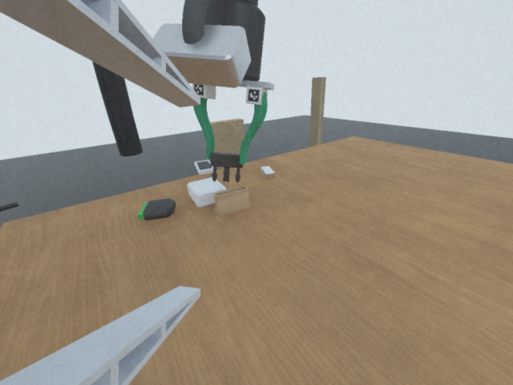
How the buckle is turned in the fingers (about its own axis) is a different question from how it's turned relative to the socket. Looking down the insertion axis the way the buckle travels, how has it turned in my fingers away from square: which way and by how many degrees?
Counterclockwise, 28 degrees
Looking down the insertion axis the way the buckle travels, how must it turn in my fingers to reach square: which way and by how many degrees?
Clockwise, 28 degrees
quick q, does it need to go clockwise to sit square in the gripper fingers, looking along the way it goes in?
yes
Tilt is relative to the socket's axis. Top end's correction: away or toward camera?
toward
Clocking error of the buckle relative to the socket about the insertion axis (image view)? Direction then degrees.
CW 15 deg
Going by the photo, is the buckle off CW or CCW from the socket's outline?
It's off 15° CW.
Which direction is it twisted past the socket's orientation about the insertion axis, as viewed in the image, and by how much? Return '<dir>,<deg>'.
clockwise,15
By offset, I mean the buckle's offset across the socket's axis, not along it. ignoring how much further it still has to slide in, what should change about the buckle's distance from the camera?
make it closer
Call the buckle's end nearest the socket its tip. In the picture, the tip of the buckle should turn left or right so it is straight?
right
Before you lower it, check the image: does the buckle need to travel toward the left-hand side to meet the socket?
No
